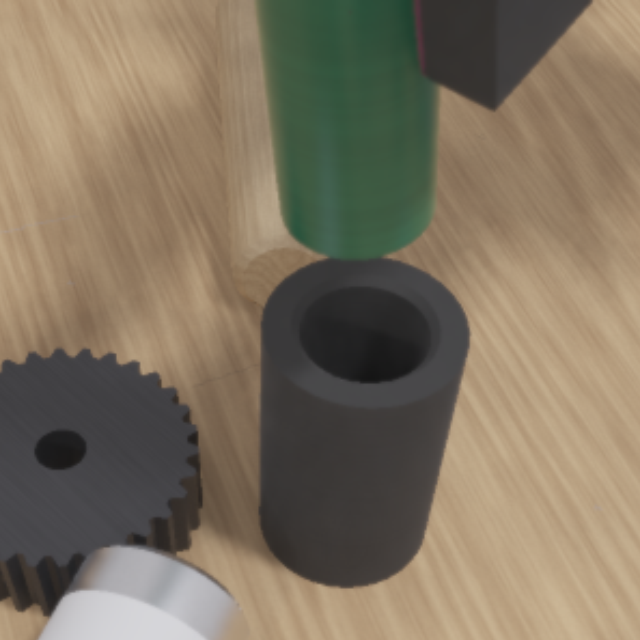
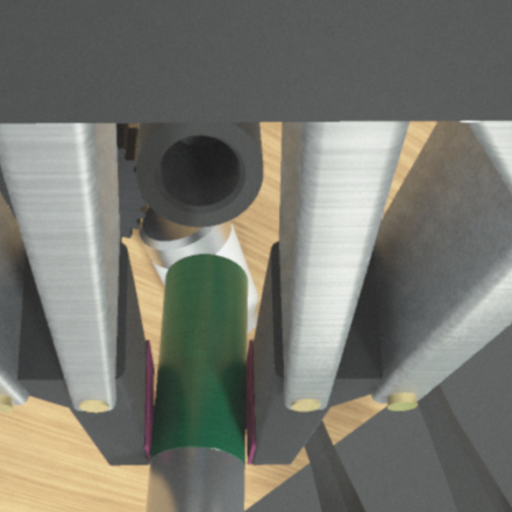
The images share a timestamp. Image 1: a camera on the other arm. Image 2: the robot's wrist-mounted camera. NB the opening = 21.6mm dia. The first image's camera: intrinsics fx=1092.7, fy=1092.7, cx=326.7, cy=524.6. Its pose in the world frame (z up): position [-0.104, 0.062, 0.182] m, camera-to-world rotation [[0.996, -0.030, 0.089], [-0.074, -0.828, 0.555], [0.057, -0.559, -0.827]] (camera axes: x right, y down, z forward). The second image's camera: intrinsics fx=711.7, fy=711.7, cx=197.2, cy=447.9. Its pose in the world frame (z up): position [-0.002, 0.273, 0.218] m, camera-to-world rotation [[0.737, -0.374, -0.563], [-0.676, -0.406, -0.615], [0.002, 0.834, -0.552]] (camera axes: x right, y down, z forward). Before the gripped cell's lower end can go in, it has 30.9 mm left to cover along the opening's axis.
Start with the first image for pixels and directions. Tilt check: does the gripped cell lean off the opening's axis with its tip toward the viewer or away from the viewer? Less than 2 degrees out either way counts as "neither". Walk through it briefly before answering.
Tip at (357, 204)
20 mm back along its center line: (352, 76)
If it were straight, that would be at (371, 69)
The difference has a component of 7.7 px toward the viewer
At about 5.01 px/mm, that's 7.7 / 5.01 = 1.5 mm
Its back end leans asin(1.5 / 20) = 4° that way, so its tip points away from the viewer
Final answer: Away
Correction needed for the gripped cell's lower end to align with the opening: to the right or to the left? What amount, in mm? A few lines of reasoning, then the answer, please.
Tip at (357, 204), opening at (366, 327)
Gap along the axis ≈ 30.9 mm
Pushed straight in, it lands at (342, 361)
Its miss has a component of 20.1 px to the left
Scale that way ≈ 6.27 px/mm
Offset = 20.1 / 6.27 = 3.2 mm
Final answer: 3.2 mm right
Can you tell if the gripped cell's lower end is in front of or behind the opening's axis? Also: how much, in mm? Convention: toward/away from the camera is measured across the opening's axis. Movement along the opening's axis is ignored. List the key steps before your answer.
The first image: tip at (357, 204), opening at (366, 327)
The second image: tip at (206, 281), opening at (199, 175)
Let g be the gap along the axis, d the offset away from the first image's camera, and s the offset to the right in the first image
s ≈ -3.2 mm
In the first image it looks 16.0 mm out along the axis: 0.7 g + 0.71 d + 0.01 s = 16.0
In the second image it looks 24.8 mm out along the axis: 0.58 g - 0.69 d - 0.44 s = 24.8
Solving: g = 30.9 mm, d = -7.9 mm
Final answer: 7.9 mm in front
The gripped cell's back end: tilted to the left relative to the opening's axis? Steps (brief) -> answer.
Tip at (357, 204)
20 mm back along its center line: (352, 76)
If it were straight, that would be at (371, 69)
The difference has a component of 17.8 px to the left
At about 8.43 px/mm, that's 17.8 / 8.43 = 2.1 mm
Its back end leans asin(2.1 / 20) = 6° that way, so its tip points to the right
Final answer: Yes
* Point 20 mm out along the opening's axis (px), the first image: (377, 230)
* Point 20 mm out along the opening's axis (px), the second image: (200, 225)
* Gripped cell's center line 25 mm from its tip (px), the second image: (202, 365)
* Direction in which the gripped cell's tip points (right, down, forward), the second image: [0.05, -0.89, 0.45]
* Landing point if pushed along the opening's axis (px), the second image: (205, 202)
